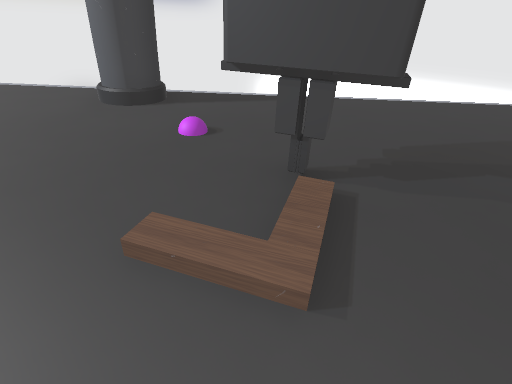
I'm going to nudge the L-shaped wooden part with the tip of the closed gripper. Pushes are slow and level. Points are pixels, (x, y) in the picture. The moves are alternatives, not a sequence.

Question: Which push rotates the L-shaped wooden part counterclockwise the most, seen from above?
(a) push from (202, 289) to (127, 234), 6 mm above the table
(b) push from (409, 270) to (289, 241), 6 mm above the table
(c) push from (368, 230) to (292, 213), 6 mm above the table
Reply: (c)
